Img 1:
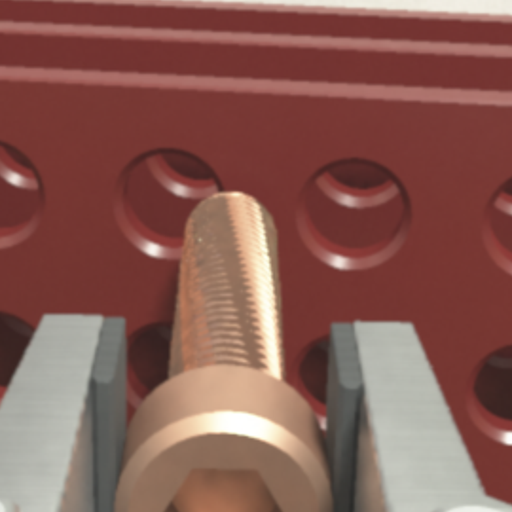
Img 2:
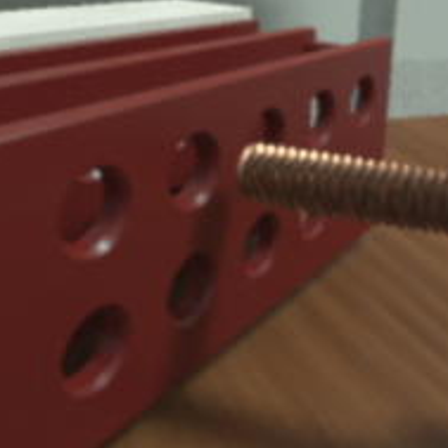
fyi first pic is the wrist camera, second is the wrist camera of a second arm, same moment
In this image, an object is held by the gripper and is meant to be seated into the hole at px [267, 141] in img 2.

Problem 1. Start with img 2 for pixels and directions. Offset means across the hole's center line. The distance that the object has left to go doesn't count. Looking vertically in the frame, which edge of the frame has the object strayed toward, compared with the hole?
The bottom edge

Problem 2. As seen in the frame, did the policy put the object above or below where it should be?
Below

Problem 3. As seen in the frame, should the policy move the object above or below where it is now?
Above

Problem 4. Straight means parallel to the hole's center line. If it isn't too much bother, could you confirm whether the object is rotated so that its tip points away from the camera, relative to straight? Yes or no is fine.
No

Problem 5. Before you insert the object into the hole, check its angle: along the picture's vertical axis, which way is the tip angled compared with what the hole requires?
Down

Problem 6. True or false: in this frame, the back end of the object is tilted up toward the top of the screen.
True

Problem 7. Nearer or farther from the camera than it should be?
nearer

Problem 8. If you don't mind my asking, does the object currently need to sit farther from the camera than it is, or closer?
farther
